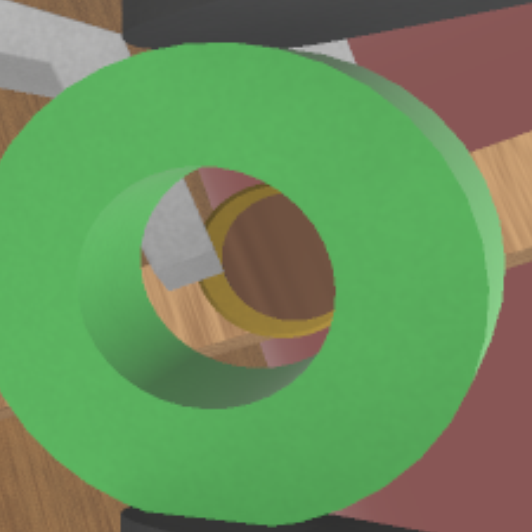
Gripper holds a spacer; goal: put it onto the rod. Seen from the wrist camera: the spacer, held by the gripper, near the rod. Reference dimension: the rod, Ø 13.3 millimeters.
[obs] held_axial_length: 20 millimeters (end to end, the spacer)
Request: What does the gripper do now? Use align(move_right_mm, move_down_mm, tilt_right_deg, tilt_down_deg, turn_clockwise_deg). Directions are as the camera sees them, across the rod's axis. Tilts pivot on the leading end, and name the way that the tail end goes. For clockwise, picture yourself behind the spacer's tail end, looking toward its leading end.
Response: align(4.1, -0.7, 13, -7, 0)

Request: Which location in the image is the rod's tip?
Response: (292, 256)

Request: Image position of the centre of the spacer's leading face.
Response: (250, 262)

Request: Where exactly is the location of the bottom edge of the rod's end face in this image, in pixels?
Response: (293, 320)

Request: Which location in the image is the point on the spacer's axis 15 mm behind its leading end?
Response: (213, 281)

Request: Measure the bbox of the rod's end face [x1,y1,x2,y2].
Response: [222, 192, 365, 320]

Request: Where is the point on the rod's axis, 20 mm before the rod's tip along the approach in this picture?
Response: (303, 253)

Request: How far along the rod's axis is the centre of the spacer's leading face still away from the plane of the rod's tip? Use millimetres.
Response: Can't tell exactly from nearly end-on: about 0 to 13 mm. A side view would help.

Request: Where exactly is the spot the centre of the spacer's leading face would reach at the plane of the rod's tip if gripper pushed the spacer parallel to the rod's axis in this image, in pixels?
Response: (248, 263)

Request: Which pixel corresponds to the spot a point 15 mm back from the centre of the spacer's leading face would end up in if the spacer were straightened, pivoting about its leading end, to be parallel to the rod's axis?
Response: (253, 261)

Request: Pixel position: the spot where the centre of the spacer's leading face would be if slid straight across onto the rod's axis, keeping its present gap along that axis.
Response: (295, 255)
